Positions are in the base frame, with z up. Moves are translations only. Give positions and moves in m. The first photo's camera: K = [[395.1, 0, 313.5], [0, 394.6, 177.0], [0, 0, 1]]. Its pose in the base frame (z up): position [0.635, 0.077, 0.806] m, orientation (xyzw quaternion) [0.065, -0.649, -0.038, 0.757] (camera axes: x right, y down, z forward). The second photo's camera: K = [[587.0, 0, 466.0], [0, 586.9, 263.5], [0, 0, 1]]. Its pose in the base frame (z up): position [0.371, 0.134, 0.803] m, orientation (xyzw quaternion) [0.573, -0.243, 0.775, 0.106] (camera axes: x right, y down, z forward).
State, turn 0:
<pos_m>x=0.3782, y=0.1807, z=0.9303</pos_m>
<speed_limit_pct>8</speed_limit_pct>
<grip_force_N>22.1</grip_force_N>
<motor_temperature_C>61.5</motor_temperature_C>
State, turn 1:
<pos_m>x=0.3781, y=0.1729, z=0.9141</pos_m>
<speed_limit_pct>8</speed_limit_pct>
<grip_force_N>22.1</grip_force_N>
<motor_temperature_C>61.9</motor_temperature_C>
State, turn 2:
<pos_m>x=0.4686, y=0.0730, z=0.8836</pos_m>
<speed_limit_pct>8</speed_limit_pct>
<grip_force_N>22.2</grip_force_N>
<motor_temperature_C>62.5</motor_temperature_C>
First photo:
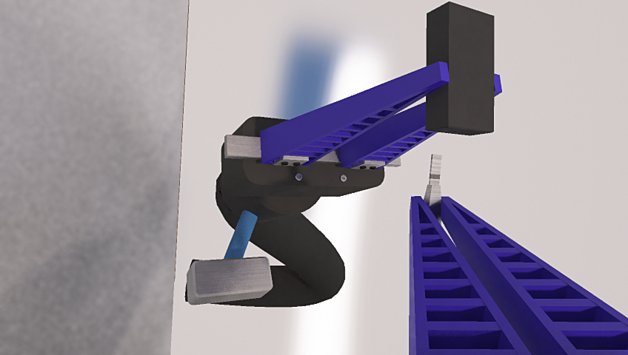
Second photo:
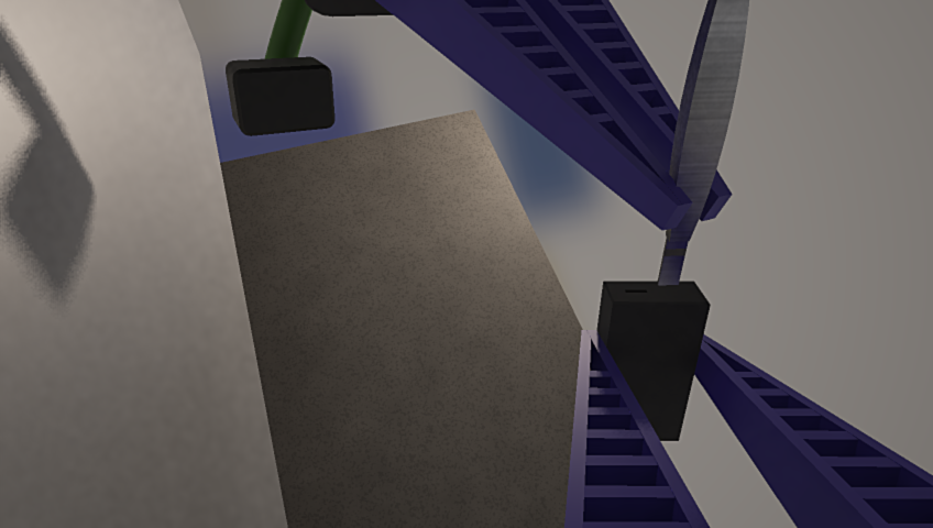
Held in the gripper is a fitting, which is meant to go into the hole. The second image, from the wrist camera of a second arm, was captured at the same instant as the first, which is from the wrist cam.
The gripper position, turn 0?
x=0.3782, y=0.1807, z=0.9303
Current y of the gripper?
0.0730 m
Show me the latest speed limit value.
8%
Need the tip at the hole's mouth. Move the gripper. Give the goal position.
x=0.4804, y=0.0645, z=0.8825
